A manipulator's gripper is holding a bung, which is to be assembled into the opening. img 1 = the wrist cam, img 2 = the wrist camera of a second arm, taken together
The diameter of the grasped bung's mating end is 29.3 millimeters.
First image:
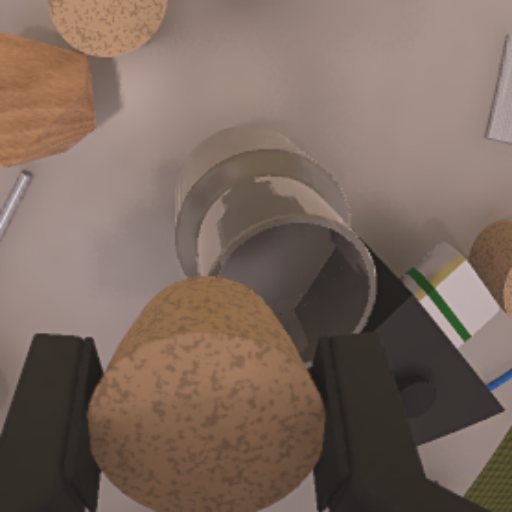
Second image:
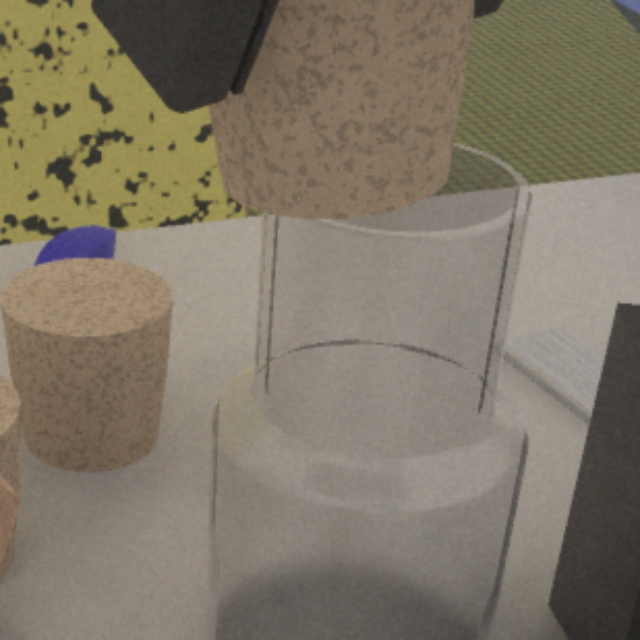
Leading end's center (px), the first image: [206, 343]
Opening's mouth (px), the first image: [293, 298]
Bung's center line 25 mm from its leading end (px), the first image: [206, 419]
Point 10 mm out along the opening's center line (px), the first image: [304, 322]
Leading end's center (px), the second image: [334, 175]
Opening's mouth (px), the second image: [397, 181]
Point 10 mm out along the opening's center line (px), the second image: [406, 101]
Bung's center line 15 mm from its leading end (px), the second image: [333, 40]
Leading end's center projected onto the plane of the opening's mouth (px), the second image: [329, 227]
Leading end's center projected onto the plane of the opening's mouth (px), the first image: [205, 326]

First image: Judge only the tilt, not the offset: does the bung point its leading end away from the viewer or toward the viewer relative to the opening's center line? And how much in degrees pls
Away, 5°

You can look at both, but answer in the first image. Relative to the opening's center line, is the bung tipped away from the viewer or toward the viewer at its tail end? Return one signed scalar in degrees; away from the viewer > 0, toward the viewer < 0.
-5

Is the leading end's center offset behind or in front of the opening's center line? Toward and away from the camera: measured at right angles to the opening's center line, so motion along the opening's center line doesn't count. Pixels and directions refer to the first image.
Behind

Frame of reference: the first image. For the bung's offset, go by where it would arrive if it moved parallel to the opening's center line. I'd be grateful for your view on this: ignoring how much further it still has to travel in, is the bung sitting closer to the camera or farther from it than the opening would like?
farther

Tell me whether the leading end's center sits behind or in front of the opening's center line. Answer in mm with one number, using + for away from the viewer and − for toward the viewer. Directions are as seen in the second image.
-15.5

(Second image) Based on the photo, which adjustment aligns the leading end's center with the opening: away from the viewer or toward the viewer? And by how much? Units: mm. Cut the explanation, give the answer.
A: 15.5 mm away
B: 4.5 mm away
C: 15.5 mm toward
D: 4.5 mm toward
A

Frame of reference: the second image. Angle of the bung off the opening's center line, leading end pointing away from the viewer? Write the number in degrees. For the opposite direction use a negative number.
-1
